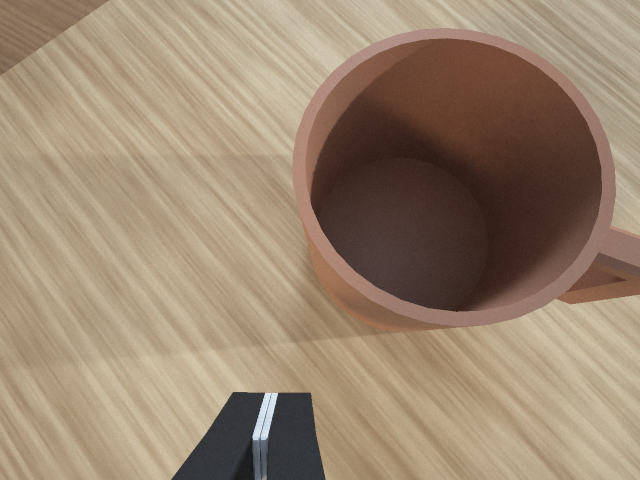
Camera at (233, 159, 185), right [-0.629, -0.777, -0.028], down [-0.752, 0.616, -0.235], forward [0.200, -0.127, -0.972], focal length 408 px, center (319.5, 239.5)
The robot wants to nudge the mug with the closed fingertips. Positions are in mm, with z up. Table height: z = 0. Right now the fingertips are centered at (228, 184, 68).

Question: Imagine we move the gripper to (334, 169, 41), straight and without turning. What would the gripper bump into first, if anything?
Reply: Nothing
